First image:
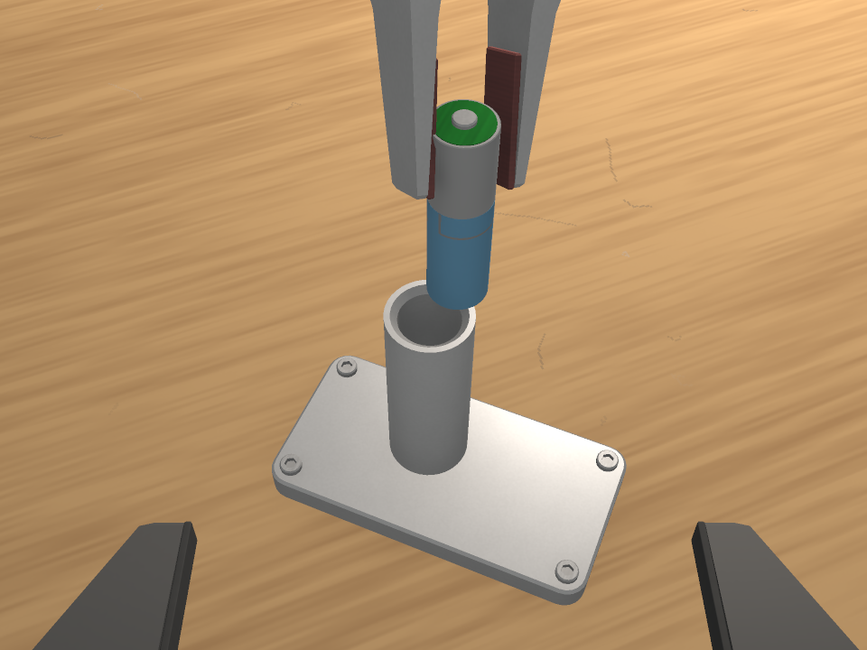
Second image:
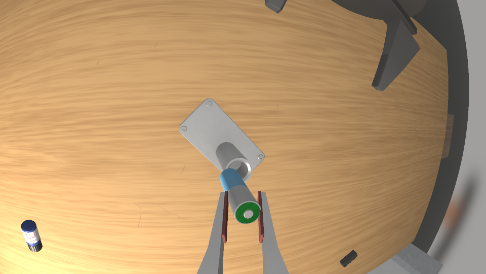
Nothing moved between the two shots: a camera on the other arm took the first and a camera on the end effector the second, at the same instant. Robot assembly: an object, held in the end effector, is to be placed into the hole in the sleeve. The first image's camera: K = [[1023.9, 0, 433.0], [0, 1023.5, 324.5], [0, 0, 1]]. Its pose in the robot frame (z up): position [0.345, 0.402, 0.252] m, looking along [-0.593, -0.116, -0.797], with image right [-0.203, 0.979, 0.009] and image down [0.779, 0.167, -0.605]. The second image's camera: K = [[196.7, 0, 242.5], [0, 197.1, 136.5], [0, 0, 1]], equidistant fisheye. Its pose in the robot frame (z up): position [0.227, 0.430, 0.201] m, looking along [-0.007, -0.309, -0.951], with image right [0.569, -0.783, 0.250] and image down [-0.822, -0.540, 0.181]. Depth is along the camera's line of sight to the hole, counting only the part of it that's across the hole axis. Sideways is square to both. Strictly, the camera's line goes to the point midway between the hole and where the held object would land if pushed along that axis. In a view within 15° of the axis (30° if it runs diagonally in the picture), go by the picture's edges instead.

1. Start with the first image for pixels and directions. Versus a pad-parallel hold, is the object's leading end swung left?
No

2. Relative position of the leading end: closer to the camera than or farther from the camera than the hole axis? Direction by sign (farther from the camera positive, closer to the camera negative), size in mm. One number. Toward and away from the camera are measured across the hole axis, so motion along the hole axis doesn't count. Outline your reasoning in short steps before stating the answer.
The first image: leading end at (457,286), hole at (429,315)
The second image: leading end at (229,177), hole at (239,171)
Let g be the gap along the axis, d the offset away from the first image's camera, and s the offset to the right in the first image
s ≈ 6.2 mm
In the first image it looks 6.7 mm out along the axis: 0.61 g + 0.79 d - 0.02 s = 6.7
In the second image it looks -8.2 mm across the axis (right is positive): -0.84 d - 0.55 s = -8.2
Solving: g = 3.8 mm, d = 5.7 mm
So: 5.7
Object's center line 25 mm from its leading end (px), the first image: (460,211)
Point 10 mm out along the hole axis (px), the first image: (429,287)
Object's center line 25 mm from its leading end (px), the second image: (237,192)
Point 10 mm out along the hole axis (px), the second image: (242,176)
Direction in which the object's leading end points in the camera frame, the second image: [-0.25, -0.18, 0.95]
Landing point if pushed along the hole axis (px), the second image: (228,175)
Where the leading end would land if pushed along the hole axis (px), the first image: (456,296)

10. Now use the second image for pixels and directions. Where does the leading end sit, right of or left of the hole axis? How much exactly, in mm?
8.3 mm left
